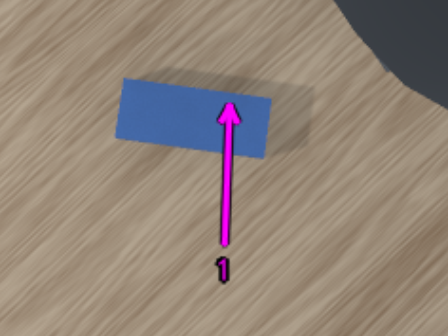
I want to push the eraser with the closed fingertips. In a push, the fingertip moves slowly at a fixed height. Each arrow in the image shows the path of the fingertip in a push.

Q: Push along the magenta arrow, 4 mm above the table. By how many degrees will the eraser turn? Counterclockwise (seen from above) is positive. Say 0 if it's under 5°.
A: 44
